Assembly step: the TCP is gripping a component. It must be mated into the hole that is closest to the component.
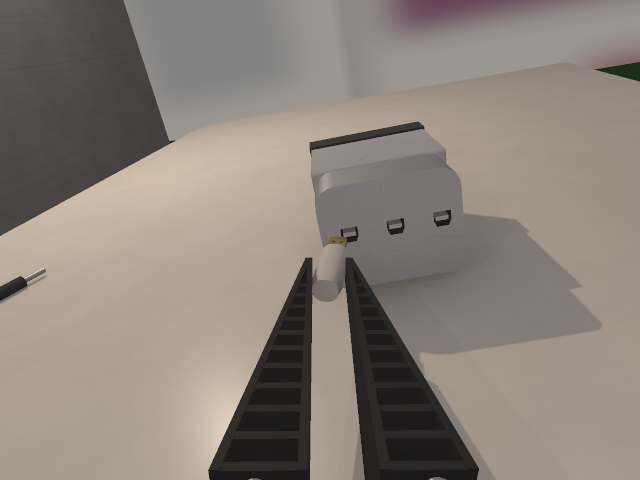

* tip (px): (338, 243)
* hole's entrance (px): (349, 235)
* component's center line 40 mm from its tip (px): (326, 287)
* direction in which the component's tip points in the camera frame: [0.16, -0.45, 0.88]
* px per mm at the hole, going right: 2.0
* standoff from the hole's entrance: 10.6 mm
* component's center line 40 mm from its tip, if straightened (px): (343, 284)
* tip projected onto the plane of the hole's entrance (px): (337, 234)
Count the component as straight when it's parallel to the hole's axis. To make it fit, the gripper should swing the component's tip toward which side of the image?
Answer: Left
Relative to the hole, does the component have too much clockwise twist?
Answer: Yes.
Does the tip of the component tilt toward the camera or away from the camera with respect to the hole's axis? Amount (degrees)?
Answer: toward, 1°
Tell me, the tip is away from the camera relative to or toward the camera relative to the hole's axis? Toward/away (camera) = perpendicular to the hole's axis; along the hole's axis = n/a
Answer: toward
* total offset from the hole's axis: 6.1 mm
